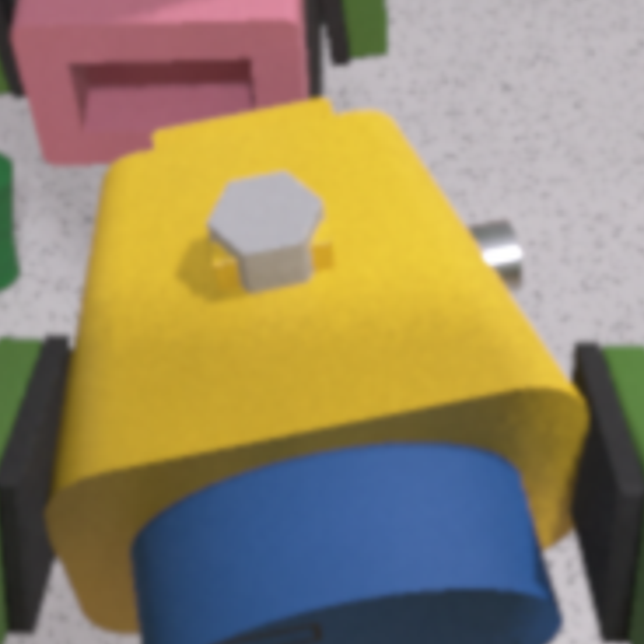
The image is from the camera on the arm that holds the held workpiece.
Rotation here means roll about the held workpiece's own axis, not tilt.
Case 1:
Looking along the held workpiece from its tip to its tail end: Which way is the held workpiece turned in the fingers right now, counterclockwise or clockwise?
Clockwise
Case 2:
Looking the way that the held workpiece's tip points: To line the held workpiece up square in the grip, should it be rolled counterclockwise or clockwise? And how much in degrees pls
6.0 degrees clockwise
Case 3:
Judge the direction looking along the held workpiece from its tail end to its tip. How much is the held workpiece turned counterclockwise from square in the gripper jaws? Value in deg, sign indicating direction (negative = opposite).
6.0
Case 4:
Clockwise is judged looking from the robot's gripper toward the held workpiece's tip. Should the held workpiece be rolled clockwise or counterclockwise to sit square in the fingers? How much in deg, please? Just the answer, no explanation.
6.0 degrees clockwise
